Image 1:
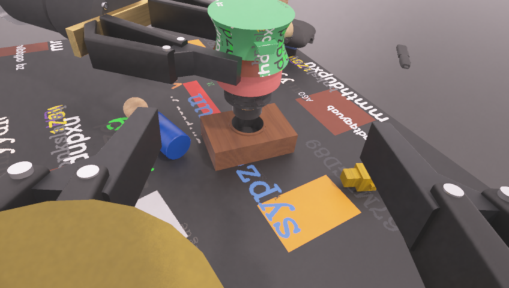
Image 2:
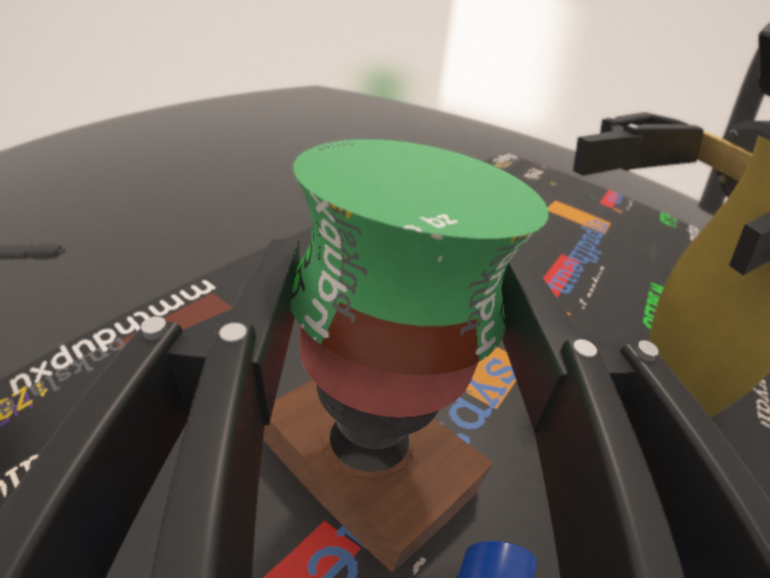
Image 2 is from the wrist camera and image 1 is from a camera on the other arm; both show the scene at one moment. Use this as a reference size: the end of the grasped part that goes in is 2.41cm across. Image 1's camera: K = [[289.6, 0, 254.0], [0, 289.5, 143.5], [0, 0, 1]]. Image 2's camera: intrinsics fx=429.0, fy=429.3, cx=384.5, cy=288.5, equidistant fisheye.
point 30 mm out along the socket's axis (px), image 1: (249, 92)
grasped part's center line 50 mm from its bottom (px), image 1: (249, 55)
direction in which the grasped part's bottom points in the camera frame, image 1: [-0.05, 0.70, 0.71]
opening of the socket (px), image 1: (247, 122)
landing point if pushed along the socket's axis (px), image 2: (369, 440)
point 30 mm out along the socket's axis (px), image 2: (378, 378)
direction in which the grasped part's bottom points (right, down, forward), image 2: [-0.15, 0.82, 0.56]
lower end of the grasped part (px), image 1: (247, 111)
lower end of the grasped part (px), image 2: (372, 419)
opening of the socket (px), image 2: (369, 438)
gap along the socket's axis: 12 mm
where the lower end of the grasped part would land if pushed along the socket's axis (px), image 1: (246, 122)
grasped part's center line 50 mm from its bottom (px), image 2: (399, 293)
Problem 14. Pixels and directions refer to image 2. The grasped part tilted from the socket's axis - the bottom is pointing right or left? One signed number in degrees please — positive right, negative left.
-2
